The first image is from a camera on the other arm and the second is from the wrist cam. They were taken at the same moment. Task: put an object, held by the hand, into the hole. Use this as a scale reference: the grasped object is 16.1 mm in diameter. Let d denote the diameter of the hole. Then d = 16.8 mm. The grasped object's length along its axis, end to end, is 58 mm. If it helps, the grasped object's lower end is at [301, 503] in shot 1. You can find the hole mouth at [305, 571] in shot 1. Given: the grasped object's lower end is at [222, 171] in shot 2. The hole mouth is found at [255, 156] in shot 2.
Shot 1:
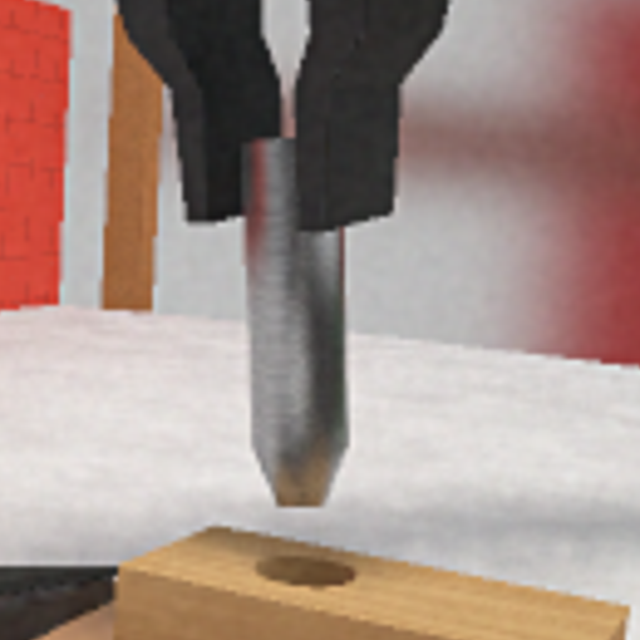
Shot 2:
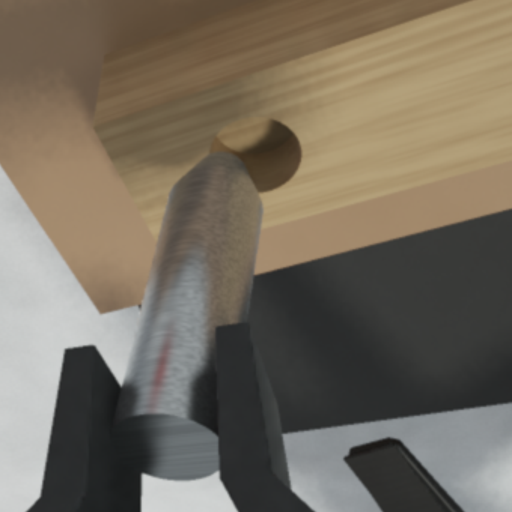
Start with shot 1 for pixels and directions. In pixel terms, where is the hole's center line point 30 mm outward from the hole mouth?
[320, 385]
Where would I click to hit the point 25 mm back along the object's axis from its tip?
[297, 350]
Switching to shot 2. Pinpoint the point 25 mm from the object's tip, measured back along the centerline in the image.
[202, 273]
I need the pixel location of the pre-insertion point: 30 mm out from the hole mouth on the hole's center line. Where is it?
[257, 271]
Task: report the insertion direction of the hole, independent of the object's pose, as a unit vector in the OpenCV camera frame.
[0.04, -0.79, 0.61]
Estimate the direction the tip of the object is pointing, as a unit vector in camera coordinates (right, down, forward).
[0.16, -0.79, 0.59]
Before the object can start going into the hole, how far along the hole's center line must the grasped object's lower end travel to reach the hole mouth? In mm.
9.4 mm
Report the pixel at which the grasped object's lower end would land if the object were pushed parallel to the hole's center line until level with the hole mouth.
[223, 138]
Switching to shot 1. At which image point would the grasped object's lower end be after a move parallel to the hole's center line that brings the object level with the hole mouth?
[297, 558]
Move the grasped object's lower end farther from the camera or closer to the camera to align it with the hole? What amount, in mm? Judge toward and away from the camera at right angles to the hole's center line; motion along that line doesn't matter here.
7.0 mm closer
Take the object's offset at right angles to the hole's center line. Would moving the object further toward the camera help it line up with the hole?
Yes
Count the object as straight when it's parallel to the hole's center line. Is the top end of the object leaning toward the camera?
No
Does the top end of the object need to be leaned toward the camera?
Yes
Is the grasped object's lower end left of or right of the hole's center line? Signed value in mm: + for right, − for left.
-1.5
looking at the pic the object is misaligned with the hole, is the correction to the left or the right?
to the right
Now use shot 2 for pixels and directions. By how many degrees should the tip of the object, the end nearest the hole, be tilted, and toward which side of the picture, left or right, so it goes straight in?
7° to the left
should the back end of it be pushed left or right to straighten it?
right
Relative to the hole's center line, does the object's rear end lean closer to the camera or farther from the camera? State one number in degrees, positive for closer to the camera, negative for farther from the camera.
-1
